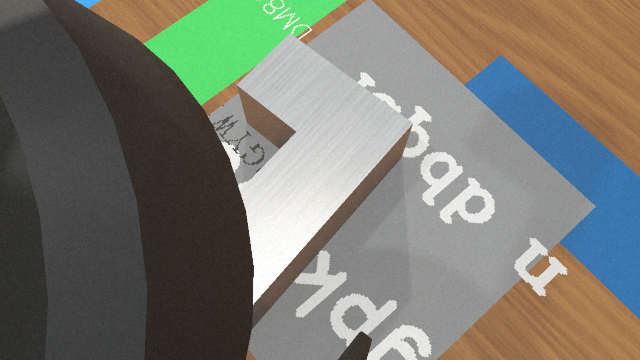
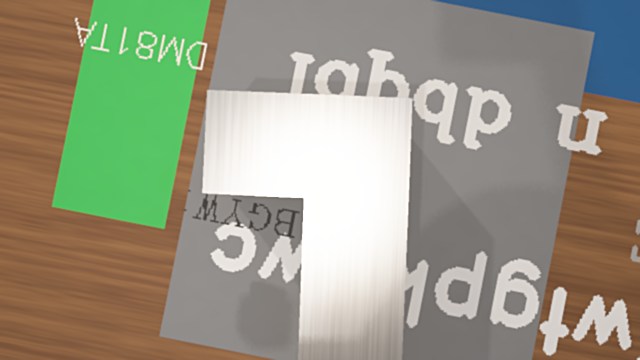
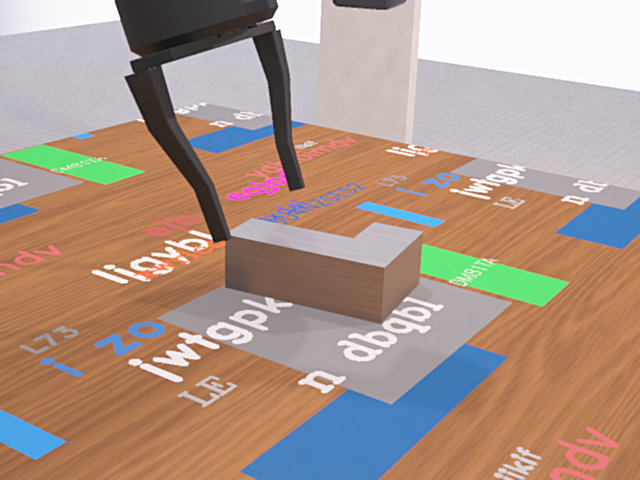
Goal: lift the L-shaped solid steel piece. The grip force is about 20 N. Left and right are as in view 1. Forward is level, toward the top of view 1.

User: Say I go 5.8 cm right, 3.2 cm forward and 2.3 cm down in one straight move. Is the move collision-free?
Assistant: No.
